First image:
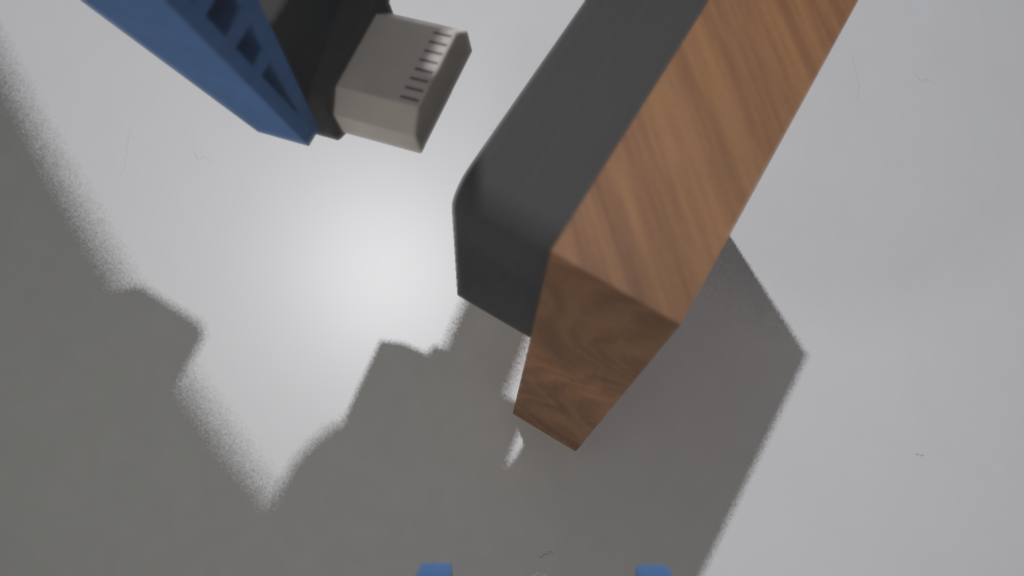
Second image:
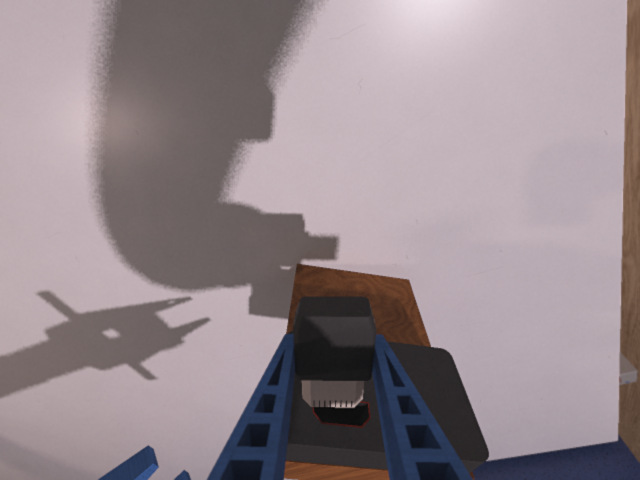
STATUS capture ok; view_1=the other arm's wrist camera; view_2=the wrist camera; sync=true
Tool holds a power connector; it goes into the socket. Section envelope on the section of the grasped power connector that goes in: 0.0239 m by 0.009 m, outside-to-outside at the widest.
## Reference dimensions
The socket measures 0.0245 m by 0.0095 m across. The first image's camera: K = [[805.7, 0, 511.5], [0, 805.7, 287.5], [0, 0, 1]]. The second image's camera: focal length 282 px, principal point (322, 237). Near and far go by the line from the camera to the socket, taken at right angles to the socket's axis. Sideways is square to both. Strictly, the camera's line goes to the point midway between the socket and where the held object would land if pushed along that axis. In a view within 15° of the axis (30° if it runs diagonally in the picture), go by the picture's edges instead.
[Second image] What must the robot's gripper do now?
Swing the power connector's rear end 13° right and 6° towards the camera, pivoting on its leading end. Move the power connector 5.8 mm right and 4.5 mm away from the camera. Then slide it straight in.
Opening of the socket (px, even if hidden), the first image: (538, 102)
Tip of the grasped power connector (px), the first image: (443, 85)
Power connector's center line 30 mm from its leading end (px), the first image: (298, 49)
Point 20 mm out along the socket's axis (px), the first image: (444, 52)
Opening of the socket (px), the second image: (341, 412)
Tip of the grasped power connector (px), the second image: (332, 396)
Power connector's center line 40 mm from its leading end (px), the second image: (334, 316)
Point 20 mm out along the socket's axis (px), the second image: (351, 388)
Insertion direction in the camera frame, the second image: [-0.16, 0.81, 0.56]
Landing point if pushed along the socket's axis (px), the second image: (325, 414)
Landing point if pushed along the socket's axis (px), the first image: (519, 126)
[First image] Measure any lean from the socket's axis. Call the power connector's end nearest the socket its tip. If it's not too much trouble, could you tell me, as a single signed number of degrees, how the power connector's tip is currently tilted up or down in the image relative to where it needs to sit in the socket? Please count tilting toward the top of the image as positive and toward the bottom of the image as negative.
+14°
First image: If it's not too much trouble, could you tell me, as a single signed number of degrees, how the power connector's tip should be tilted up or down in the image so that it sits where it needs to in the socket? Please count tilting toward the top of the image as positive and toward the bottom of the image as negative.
-14°
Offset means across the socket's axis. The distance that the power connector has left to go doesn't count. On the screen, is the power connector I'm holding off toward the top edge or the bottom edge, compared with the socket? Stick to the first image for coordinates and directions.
bottom
